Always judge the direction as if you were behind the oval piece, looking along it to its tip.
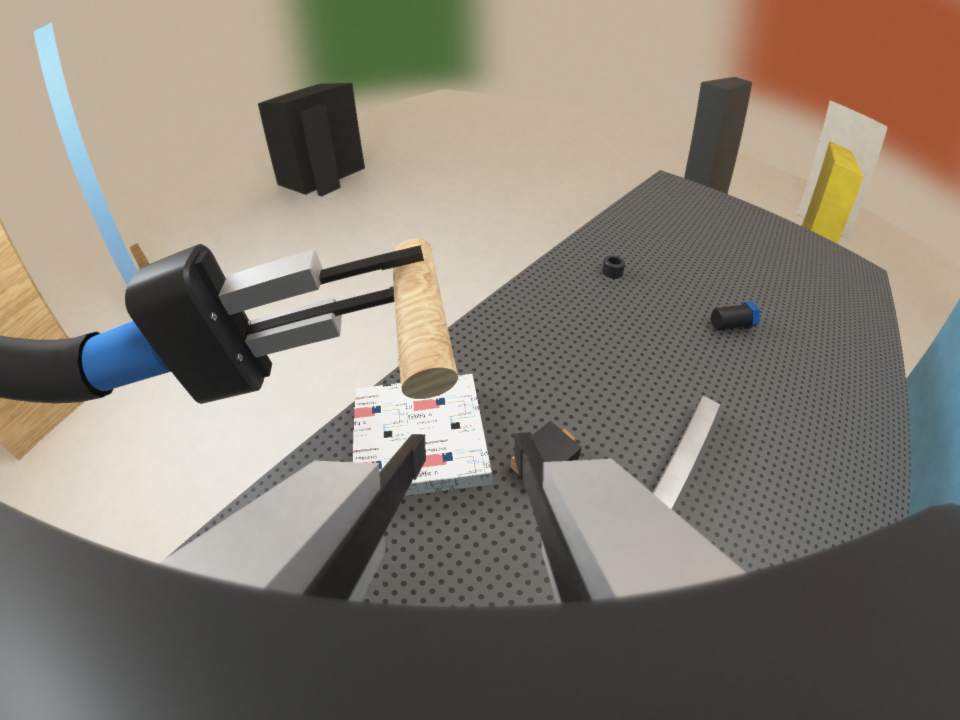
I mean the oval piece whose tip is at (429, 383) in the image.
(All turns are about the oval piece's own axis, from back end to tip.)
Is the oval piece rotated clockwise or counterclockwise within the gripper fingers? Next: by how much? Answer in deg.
clockwise, 10°
